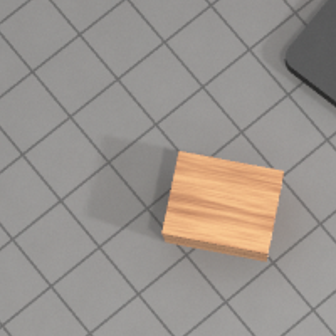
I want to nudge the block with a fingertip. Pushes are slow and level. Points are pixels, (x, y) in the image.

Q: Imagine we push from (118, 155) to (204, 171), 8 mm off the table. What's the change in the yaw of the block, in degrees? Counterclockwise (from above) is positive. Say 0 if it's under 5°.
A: -18

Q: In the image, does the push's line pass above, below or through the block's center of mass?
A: Above it

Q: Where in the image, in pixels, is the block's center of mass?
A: (223, 207)

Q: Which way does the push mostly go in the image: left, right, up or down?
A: right
